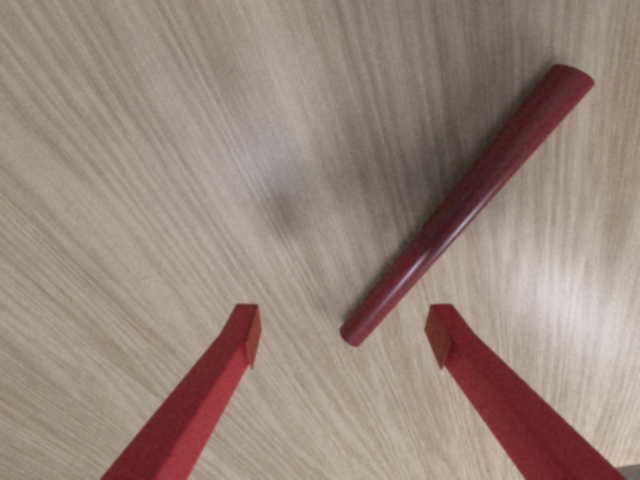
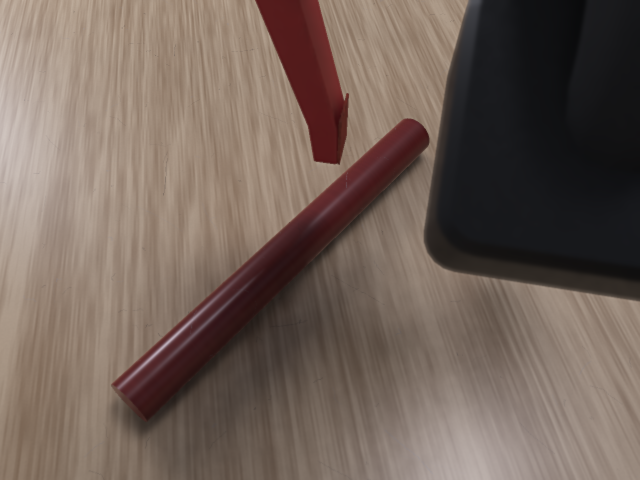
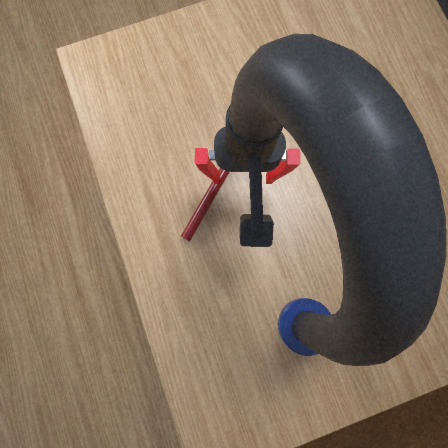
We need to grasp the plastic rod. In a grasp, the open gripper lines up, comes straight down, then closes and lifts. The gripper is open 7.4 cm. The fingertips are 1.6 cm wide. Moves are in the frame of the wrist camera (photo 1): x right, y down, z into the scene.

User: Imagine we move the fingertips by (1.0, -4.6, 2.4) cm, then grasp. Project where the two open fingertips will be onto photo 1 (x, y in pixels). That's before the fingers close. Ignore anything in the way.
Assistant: (288, 217) and (428, 217)

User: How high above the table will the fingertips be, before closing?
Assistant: 1.3 cm

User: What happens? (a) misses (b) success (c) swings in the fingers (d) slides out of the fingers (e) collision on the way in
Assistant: e

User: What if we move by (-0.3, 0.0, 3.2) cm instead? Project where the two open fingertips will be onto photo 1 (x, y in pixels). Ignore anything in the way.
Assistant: (268, 301) and (400, 301)

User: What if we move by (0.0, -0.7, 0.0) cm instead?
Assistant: (260, 300) and (426, 300)

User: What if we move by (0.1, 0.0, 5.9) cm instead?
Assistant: (281, 292) and (394, 292)
